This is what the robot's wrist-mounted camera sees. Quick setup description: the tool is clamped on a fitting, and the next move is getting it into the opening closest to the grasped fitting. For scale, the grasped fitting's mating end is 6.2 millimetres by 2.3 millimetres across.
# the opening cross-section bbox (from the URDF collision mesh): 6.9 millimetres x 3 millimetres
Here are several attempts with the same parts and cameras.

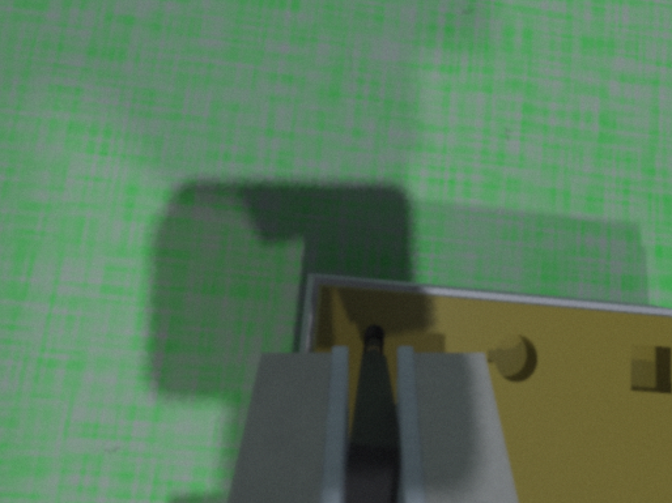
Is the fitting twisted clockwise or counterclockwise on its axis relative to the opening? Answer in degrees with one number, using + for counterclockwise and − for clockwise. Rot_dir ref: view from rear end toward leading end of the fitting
0

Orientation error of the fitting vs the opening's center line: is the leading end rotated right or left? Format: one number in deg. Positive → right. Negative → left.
9

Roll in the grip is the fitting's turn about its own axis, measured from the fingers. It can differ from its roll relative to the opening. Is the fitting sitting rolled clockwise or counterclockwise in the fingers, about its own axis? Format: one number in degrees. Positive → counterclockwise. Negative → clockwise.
-6

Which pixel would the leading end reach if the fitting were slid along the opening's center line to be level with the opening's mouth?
[367, 350]

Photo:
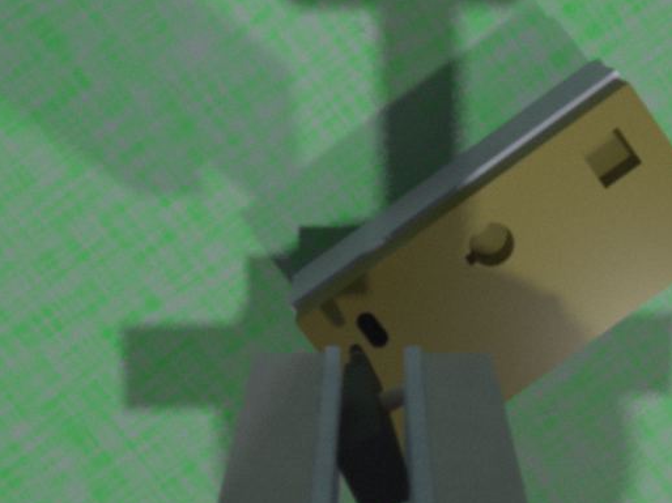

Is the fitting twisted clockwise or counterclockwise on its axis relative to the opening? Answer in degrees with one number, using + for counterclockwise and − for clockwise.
-9

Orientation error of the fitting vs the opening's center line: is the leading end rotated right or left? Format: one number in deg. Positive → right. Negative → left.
-1

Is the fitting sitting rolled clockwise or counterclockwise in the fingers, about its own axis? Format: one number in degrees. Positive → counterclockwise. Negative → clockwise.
27

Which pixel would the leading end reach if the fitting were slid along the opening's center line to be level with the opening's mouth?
[359, 338]

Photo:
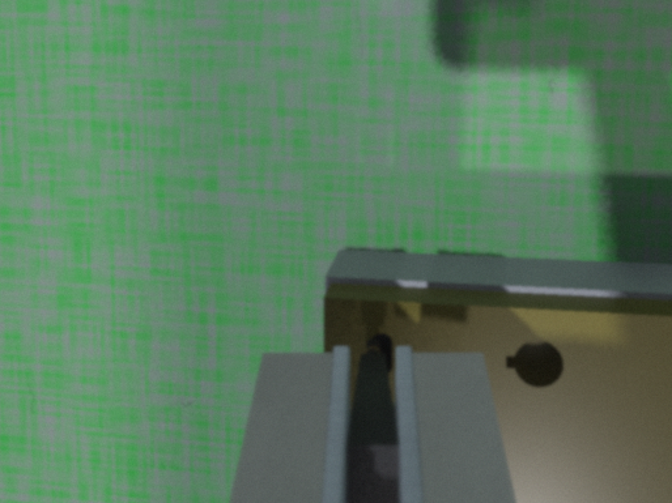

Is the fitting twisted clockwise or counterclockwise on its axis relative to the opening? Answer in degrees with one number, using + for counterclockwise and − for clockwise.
0

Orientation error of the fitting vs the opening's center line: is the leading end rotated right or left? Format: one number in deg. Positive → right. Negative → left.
-7

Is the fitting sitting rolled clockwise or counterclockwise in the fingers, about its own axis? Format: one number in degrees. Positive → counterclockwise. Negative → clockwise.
0

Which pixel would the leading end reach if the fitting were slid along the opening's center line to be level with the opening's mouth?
[374, 349]
